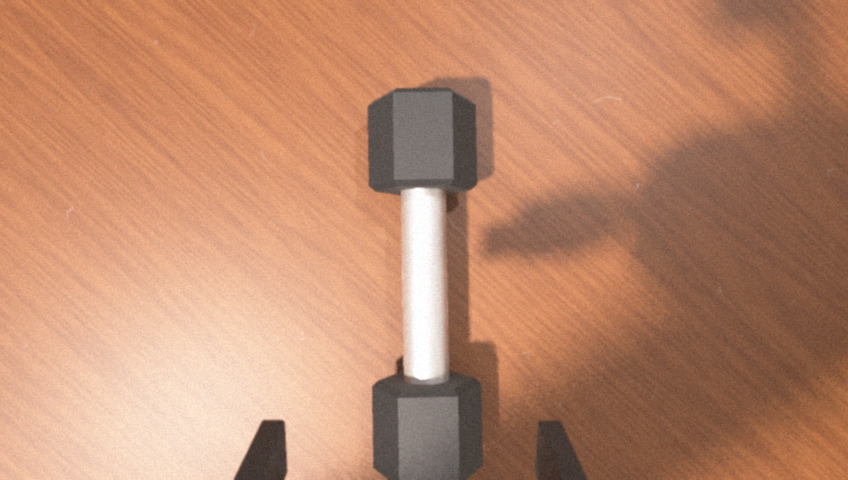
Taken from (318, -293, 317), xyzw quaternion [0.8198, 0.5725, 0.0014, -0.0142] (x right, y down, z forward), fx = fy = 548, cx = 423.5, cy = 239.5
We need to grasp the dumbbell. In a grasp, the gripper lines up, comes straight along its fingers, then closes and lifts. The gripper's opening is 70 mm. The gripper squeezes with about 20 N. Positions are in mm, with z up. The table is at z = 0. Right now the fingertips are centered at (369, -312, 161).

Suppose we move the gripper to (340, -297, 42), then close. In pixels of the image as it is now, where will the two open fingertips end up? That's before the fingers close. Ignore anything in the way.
(350, 294) and (490, 295)

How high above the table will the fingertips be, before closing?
42 mm

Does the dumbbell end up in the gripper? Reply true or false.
false

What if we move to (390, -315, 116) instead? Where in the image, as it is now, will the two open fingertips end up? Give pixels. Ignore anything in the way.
(329, 456) and (521, 456)

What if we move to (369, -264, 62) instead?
(434, 333) and (584, 334)
